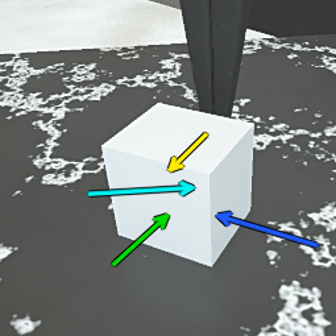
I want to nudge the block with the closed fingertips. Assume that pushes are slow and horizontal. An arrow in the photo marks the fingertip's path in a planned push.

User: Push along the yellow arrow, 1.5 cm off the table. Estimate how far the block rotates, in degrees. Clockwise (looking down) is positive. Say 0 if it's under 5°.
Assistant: -9
